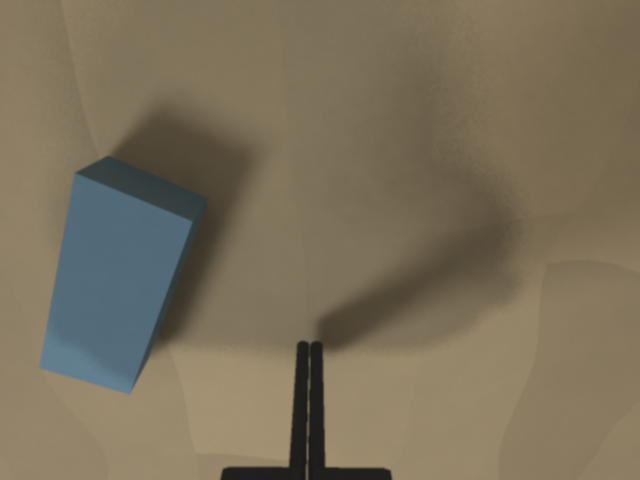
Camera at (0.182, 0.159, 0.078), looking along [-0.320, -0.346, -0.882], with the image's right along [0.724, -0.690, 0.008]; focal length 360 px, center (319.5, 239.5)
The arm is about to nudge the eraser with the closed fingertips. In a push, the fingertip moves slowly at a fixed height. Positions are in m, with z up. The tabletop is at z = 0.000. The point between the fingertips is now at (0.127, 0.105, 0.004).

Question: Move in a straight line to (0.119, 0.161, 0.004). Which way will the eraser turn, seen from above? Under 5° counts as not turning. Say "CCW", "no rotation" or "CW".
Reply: CCW

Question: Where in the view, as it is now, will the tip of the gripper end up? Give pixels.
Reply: (118, 250)

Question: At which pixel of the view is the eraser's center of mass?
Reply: (119, 287)
